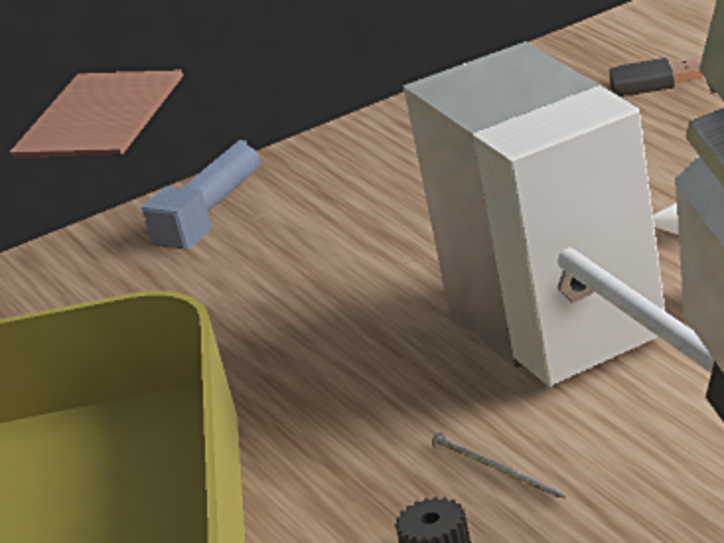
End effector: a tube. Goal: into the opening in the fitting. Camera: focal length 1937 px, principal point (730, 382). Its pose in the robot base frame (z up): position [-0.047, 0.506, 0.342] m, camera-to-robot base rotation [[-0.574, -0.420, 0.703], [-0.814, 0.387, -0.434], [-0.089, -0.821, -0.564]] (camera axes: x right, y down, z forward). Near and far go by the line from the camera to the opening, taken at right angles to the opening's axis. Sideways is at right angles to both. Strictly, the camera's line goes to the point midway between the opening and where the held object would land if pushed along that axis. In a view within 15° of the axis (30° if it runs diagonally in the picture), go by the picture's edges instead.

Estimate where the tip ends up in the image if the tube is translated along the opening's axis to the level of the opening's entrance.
(554, 249)

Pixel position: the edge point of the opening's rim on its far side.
(588, 286)

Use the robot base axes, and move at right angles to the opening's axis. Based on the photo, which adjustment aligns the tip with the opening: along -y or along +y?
-y

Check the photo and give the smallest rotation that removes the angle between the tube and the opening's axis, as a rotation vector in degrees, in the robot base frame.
[0, 0, -1]

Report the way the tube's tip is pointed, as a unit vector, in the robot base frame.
[1.00, 0.02, 0.00]

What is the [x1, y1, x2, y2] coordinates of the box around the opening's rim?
[570, 269, 591, 292]

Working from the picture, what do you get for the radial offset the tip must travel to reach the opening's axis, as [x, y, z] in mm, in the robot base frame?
[0.0, -7.1, -14.2]

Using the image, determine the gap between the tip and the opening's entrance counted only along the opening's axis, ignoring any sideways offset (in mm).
7.5

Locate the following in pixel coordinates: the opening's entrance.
(580, 281)

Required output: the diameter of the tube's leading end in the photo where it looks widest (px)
23

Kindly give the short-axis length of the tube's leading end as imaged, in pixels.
17

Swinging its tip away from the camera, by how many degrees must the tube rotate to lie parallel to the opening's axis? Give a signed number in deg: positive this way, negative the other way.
+1

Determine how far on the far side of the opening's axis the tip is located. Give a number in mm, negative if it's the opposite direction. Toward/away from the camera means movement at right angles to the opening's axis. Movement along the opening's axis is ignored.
-15.6

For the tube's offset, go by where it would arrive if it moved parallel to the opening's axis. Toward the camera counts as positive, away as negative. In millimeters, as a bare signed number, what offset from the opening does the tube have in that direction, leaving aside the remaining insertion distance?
15.6

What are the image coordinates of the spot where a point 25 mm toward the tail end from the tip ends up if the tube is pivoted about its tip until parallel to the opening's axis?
(611, 291)

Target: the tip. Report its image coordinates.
(567, 258)

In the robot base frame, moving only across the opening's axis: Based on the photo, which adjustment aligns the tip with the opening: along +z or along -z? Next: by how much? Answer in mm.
14.2 mm -z

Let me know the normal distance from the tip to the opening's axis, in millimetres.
15.9
